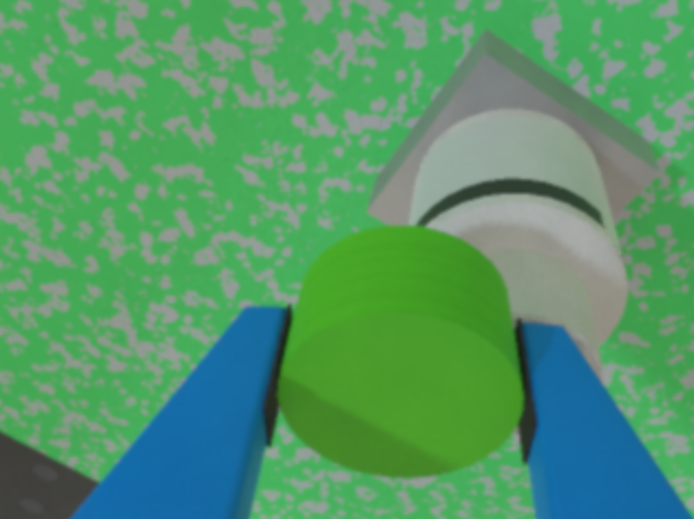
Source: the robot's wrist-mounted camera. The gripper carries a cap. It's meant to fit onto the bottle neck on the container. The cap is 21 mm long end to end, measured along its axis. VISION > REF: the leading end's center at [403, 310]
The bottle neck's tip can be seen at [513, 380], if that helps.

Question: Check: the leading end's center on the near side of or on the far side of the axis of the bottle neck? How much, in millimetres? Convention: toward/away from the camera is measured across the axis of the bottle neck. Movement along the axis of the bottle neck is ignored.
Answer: 16.5 mm to the near side
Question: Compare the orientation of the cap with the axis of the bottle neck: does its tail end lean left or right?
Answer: Right
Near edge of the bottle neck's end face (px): [520, 318]
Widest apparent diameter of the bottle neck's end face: 169 px
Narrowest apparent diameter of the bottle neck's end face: 116 px
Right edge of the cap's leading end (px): [509, 311]
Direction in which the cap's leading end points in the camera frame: [0.06, -0.61, 0.79]
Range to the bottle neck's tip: 13.0 cm
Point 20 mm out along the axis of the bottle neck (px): [516, 472]
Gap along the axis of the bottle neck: 1.4 mm
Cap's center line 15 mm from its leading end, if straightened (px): [393, 375]
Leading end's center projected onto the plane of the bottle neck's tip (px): [404, 305]
